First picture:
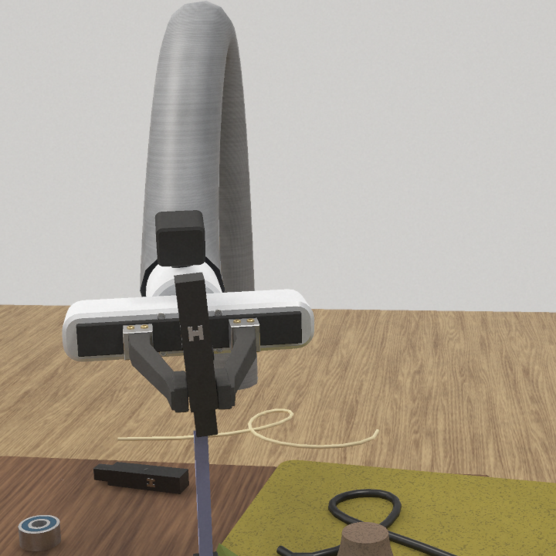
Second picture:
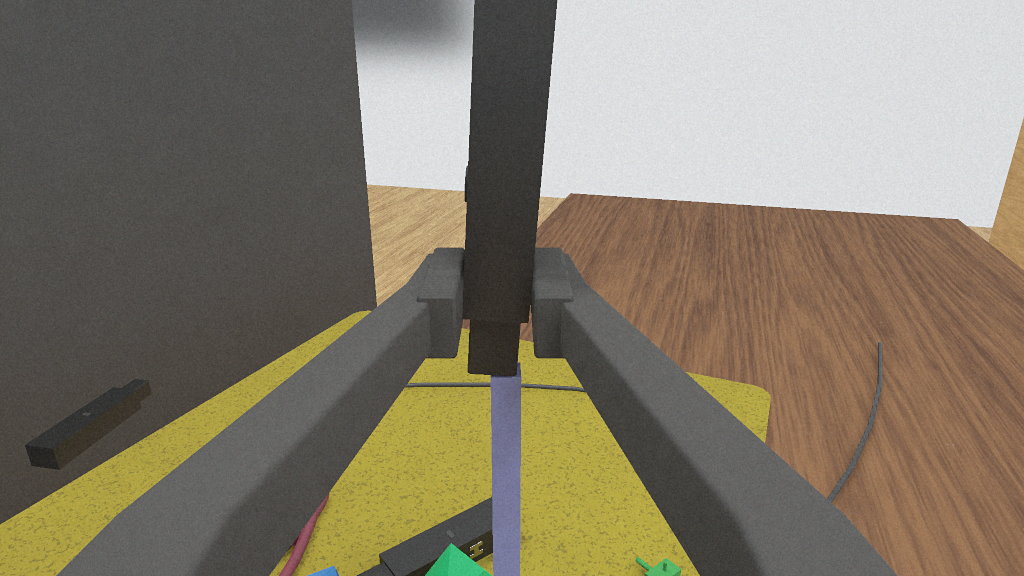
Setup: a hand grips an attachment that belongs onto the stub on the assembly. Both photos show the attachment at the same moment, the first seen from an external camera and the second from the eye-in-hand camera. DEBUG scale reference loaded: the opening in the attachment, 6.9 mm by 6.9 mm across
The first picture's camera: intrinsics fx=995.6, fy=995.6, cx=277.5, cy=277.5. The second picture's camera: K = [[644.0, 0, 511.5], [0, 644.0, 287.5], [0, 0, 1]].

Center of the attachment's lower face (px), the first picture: (206, 432)
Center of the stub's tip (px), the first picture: (200, 432)
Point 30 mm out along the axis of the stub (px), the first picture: (198, 374)
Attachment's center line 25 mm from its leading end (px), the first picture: (201, 384)
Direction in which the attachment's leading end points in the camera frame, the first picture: [0.09, 0.97, 0.22]
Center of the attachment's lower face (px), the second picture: (492, 364)
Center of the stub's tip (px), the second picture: (505, 369)
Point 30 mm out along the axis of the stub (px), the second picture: (505, 238)
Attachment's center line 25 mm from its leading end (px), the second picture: (499, 257)
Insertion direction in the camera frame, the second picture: [0.00, 0.93, 0.37]
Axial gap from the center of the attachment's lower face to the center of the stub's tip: 0 mm
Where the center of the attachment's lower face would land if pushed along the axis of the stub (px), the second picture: (492, 366)
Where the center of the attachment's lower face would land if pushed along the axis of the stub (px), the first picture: (206, 433)
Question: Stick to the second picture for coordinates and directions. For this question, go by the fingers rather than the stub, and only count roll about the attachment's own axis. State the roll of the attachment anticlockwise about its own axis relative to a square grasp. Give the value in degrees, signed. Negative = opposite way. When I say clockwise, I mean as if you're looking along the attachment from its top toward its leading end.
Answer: 0
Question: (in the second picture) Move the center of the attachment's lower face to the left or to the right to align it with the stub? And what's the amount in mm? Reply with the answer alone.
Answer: 3 mm right
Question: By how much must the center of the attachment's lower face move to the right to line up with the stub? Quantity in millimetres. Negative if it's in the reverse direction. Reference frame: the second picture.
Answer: 3
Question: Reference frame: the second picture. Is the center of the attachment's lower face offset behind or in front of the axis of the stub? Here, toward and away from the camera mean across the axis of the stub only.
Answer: Behind
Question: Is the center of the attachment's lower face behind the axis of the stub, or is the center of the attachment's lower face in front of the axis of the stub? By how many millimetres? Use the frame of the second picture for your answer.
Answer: 2 mm behind
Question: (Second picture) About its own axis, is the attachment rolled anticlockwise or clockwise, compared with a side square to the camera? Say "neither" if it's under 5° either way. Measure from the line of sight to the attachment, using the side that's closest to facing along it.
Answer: neither
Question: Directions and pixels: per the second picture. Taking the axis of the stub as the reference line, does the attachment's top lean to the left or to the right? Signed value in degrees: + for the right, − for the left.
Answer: 4
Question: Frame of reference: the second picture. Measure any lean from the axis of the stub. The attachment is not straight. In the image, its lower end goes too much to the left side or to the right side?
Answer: left
